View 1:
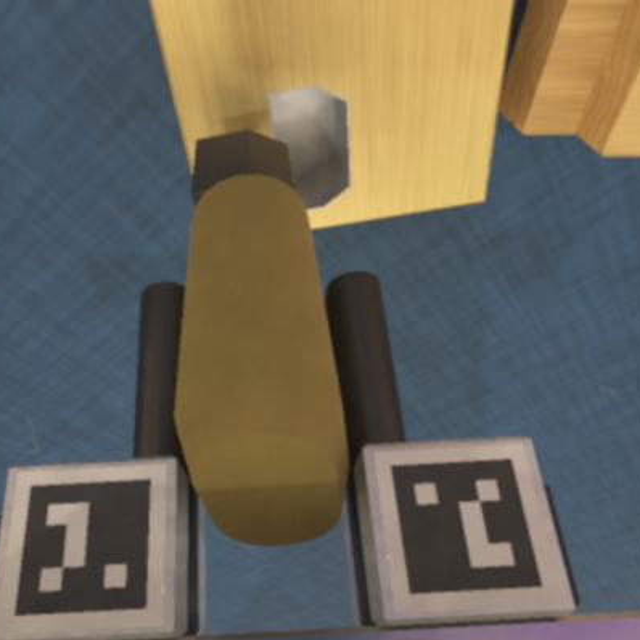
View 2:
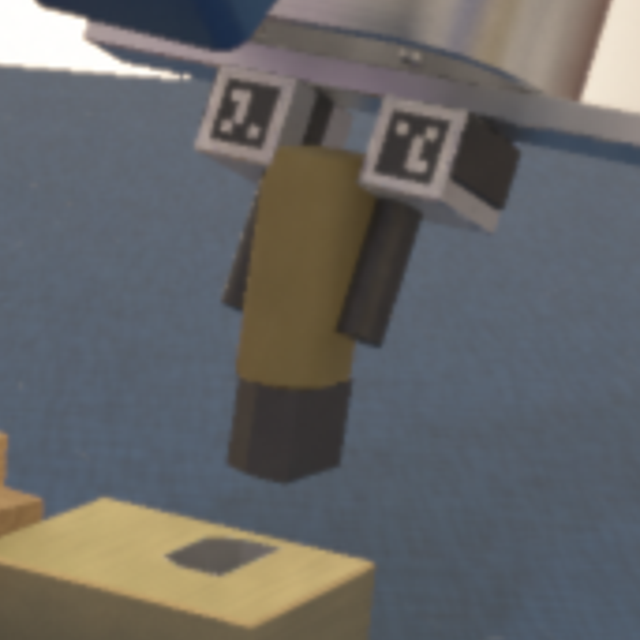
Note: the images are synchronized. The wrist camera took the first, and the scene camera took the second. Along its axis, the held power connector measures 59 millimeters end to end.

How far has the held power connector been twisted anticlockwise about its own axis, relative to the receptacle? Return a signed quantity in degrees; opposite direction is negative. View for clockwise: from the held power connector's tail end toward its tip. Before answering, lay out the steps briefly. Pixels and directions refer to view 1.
Across its tip, its midline runs from (214, 205) to (294, 190)
Matched to the receptacle, that would run from (214, 204) to (294, 191)
So it's rolled about 2° anticlockwise
Final answer: 2
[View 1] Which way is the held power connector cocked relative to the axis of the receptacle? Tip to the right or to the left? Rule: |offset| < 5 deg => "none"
none
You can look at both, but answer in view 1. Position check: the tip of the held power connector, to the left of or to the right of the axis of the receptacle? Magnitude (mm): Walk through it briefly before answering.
Tip at (254, 198), receptacle at (312, 152)
Gap along the axis ≈ 20.0 mm
Pushed straight in, it lands at (249, 152)
Its miss has a component of 62.0 px to the left
Scale that way ≈ 5.08 px/mm
Offset = 62.0 / 5.08 = 12.2 mm
Final answer: Left, 12.2 mm
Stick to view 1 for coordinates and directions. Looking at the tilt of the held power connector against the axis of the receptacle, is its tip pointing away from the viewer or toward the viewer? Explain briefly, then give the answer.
If it were straight, the held power connector would be seen about 26° from end-on
It's seen about 29° from end-on
Its tail end leans 29 - 26 = 3° away from the viewer, so its tip points toward the viewer
Final answer: Toward
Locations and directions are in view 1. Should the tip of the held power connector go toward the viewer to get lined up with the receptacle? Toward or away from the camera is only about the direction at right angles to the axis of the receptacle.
No
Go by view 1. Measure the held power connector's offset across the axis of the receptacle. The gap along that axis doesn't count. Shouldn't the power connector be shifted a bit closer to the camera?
No
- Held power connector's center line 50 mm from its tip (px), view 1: (267, 430)
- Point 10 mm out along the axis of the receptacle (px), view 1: (319, 173)
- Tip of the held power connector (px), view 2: (279, 467)
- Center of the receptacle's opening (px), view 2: (218, 554)
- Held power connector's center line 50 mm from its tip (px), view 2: (318, 199)
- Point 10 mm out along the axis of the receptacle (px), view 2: (222, 503)
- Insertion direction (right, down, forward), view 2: [-0.09, 0.97, 0.23]
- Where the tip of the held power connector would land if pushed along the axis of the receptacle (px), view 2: (270, 571)
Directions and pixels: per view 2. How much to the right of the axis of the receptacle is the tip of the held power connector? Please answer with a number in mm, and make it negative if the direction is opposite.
10.0
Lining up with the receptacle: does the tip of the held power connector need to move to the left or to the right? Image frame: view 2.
Left
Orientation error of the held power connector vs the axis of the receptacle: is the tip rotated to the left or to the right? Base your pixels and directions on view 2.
Left
